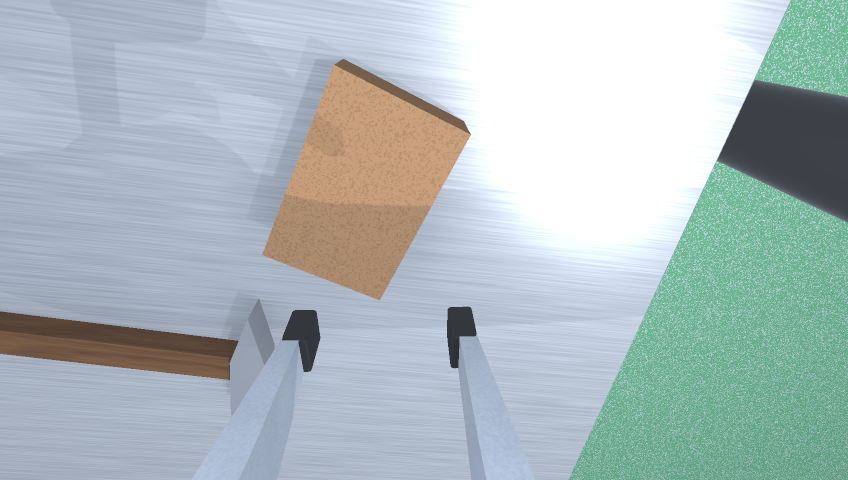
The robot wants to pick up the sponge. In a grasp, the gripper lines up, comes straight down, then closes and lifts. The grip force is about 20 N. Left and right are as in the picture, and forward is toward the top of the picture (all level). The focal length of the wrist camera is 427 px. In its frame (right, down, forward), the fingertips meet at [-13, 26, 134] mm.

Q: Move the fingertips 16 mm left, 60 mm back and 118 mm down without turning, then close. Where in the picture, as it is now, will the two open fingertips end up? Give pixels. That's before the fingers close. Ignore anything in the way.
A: [340, 279] and [405, 278]

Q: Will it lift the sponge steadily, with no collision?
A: No

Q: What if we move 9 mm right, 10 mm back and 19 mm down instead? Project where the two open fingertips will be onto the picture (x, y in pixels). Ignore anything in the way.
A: [357, 311] and [467, 309]

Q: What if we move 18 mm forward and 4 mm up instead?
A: [309, 282] and [449, 280]

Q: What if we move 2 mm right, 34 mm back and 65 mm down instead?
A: [356, 293] and [438, 292]

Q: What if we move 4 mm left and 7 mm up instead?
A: [301, 340] and [435, 337]

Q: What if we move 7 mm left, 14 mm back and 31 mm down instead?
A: [321, 302] and [423, 300]

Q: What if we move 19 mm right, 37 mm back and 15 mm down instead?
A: [387, 374] and [491, 372]

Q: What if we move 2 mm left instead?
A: [312, 324] and [440, 321]

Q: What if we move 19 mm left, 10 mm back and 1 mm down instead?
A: [263, 348] and [387, 345]
